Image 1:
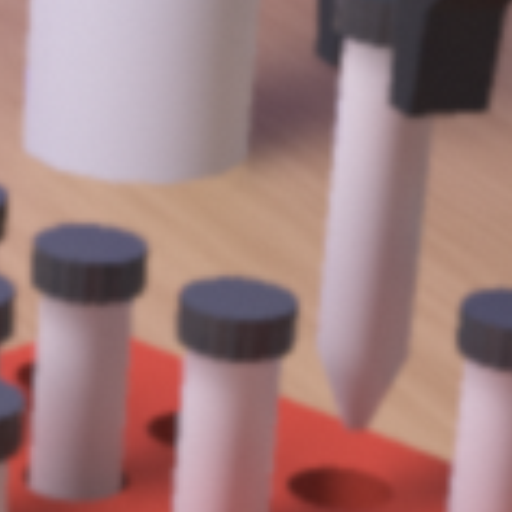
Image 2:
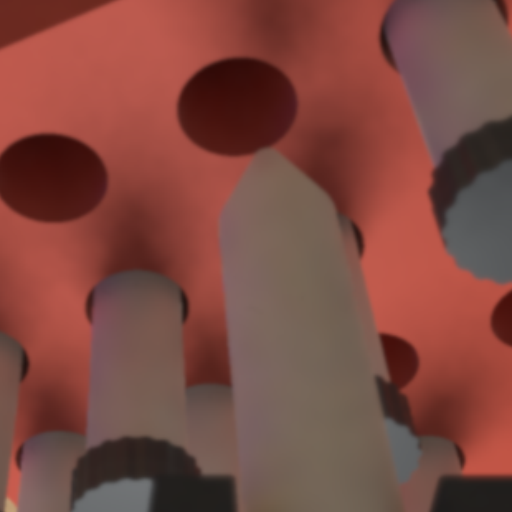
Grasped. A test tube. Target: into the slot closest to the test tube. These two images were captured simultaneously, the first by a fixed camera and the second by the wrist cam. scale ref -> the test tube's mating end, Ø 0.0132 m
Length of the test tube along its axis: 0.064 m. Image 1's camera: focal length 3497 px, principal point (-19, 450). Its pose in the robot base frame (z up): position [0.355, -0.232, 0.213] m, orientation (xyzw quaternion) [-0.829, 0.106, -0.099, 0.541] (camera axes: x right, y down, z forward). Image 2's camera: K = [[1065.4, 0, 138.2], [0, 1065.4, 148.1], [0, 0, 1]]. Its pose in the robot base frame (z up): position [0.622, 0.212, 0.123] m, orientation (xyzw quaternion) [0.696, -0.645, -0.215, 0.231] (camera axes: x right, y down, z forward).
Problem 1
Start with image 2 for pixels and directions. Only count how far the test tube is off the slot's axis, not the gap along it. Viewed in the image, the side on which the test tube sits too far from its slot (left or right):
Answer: Right

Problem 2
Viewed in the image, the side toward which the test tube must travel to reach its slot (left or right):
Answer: Left

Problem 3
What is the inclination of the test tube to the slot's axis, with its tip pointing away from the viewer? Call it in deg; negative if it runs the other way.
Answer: 0.0

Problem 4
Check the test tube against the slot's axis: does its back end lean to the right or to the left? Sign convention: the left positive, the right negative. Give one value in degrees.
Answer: 0.0
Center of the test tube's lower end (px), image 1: (355, 427)
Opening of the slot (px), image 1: (339, 488)
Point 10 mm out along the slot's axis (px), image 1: (346, 424)
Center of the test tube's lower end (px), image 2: (267, 159)
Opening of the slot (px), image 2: (237, 108)
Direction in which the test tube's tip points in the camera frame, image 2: [0.00, -0.60, 0.80]
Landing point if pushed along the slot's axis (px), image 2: (259, 108)
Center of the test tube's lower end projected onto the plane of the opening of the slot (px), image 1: (348, 496)

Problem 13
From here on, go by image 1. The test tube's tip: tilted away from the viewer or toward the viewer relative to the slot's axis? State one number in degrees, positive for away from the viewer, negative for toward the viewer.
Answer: 0.0
